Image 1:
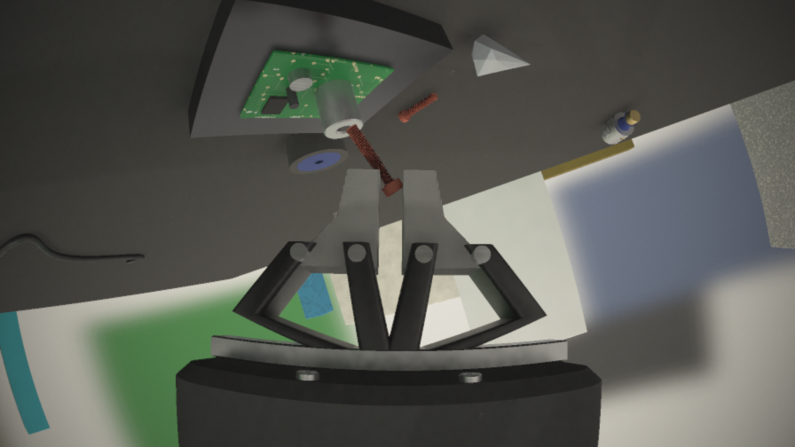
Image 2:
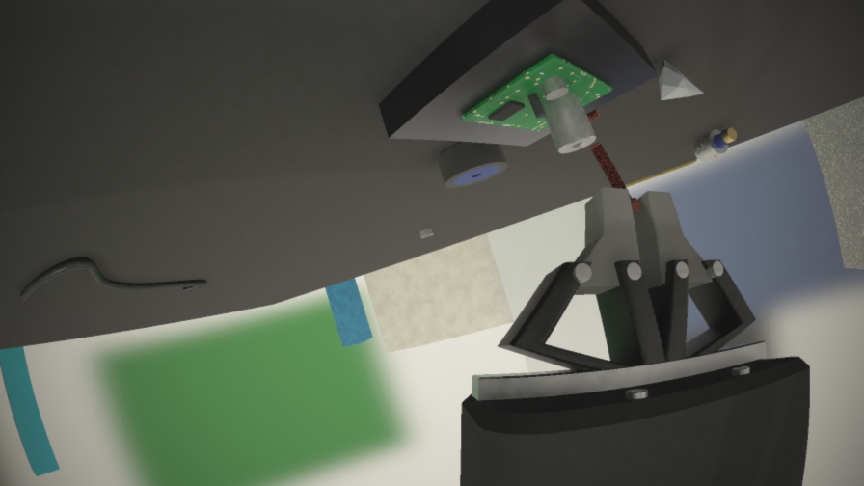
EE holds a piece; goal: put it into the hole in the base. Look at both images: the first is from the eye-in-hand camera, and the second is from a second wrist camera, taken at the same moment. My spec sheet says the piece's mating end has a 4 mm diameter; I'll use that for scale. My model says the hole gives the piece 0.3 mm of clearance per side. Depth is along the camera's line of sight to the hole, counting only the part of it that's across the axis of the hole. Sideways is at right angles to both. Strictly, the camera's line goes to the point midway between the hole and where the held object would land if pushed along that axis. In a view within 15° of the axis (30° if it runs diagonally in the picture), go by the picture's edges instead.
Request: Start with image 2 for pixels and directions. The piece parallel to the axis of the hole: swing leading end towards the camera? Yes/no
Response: No
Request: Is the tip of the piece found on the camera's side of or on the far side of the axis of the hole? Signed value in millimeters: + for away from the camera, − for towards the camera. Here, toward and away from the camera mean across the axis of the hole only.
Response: -3.9
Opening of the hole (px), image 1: [344, 130]
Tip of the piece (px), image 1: [351, 127]
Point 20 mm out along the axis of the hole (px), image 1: [361, 188]
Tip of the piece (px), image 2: [594, 144]
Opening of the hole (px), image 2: [577, 145]
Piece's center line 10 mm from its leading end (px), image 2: [611, 173]
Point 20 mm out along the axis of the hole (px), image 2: [600, 206]
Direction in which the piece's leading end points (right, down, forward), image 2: [-0.57, -0.82, -0.09]
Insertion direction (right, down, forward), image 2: [-0.29, -0.95, 0.12]
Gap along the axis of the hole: 2.5 mm
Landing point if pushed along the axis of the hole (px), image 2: [591, 137]
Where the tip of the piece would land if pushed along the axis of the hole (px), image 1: [348, 120]
